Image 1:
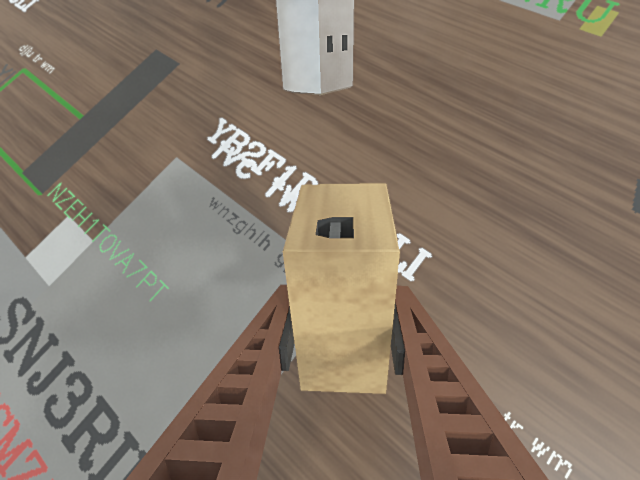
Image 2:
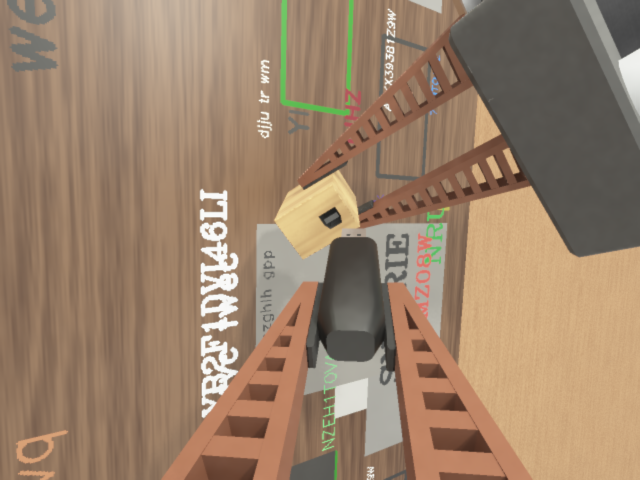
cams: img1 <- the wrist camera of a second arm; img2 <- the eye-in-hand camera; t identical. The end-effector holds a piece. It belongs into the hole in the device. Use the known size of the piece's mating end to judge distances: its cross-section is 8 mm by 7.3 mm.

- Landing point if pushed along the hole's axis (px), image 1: (324, 252)
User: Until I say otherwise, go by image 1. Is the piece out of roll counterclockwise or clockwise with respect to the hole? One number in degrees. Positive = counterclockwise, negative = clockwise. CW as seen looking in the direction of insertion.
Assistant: -30.8
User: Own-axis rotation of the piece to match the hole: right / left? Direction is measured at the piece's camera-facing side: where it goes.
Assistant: Right
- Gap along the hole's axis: 28.4 mm
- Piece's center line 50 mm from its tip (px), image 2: (350, 333)
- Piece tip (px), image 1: (316, 90)
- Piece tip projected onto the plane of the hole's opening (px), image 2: (351, 211)
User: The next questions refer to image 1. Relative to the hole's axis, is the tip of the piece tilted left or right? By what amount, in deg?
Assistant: Left, 0.8°
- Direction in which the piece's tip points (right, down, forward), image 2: [0.10, -0.42, 0.90]
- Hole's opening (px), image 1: (334, 227)
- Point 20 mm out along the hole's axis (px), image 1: (332, 130)
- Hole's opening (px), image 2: (331, 218)
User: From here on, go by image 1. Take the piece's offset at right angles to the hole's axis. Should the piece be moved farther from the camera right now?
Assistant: Yes
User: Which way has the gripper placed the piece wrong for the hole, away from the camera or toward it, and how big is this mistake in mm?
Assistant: Toward the camera, 8.8 mm.
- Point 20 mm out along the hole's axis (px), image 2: (330, 237)
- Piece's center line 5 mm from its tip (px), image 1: (314, 49)
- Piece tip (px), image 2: (354, 238)
